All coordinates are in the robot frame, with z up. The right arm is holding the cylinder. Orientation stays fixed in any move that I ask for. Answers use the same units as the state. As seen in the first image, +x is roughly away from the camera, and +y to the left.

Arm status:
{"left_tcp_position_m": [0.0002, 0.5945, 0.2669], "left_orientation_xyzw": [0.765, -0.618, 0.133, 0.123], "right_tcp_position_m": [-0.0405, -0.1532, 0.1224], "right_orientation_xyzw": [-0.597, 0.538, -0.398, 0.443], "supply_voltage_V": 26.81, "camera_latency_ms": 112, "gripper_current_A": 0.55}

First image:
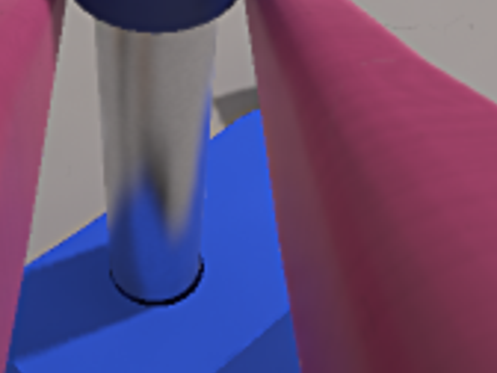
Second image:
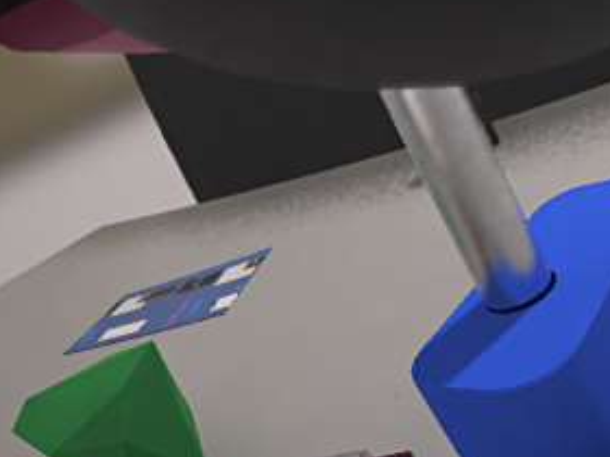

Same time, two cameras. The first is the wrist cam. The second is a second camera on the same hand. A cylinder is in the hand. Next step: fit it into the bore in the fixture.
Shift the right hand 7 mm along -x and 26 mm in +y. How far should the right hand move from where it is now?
[-0.0070, 0.0260, 0.0000]
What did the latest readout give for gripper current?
0.55 A
